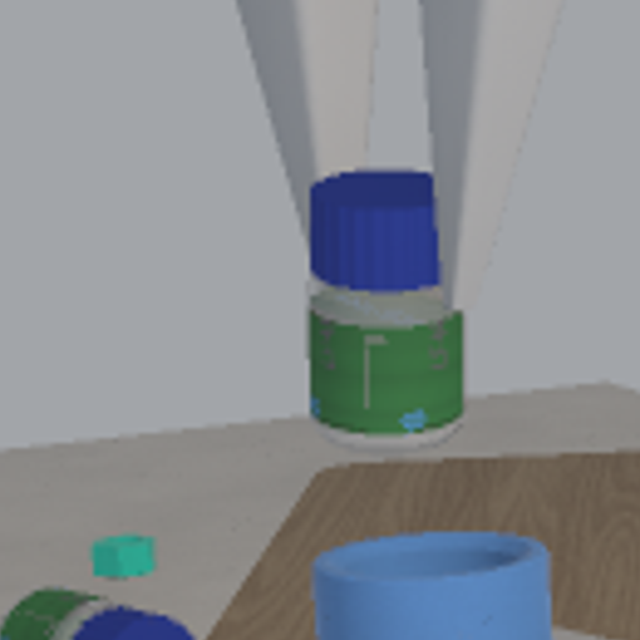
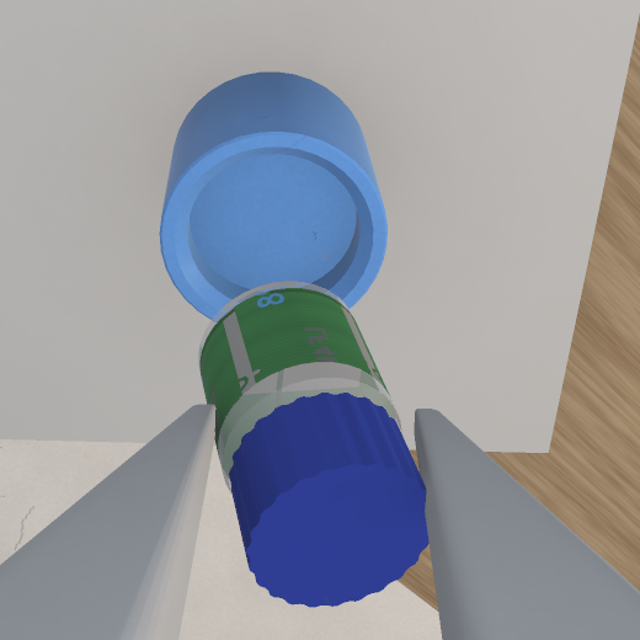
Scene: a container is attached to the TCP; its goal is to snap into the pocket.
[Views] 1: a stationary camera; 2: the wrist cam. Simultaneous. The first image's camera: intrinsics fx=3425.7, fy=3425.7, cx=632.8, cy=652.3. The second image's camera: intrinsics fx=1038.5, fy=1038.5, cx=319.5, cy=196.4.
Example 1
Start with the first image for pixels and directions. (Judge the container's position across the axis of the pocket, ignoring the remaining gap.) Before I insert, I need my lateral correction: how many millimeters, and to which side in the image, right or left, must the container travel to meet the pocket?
5.0 mm, right
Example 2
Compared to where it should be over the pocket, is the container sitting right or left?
left
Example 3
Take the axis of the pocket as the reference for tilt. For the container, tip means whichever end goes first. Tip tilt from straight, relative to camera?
10° away from the camera.
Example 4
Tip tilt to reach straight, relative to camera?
10° toward the camera.
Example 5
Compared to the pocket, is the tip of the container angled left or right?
Left.
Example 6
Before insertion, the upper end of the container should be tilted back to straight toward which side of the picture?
Left
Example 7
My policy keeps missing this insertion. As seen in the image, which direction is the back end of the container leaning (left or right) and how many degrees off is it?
Right, 3 degrees
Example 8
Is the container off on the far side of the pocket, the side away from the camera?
No
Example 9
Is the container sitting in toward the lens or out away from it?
in
